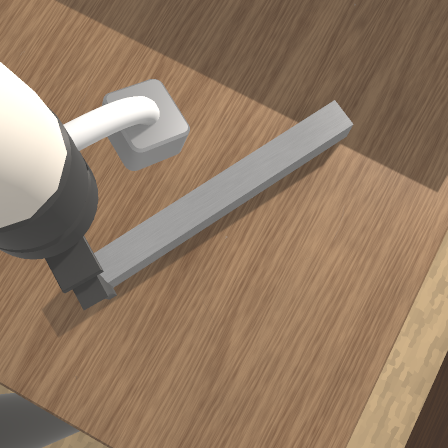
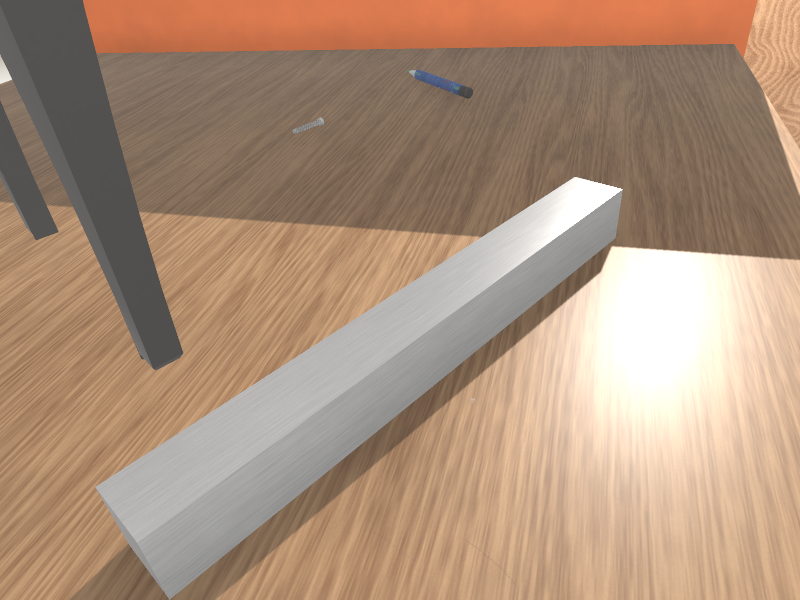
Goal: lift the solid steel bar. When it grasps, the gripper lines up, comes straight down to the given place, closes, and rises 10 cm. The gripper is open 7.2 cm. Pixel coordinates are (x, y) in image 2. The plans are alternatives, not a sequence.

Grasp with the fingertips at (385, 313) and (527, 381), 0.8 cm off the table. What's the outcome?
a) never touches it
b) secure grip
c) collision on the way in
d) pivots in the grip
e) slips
b

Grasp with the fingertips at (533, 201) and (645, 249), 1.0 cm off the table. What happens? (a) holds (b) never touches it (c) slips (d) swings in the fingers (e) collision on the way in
d

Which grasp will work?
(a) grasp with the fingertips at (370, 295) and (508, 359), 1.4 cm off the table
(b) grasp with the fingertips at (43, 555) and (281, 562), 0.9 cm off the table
(a)

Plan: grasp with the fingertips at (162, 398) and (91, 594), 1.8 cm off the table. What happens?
It slips out as the fingers close.

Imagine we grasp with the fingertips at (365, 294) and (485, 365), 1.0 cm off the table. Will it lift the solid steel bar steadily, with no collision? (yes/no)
yes

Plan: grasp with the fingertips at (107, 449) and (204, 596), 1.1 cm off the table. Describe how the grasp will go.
It swings in the fingers, since they grip too far from its center of mass.

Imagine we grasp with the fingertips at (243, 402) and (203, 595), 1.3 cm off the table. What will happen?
It swings in the fingers, since they grip too far from its center of mass.
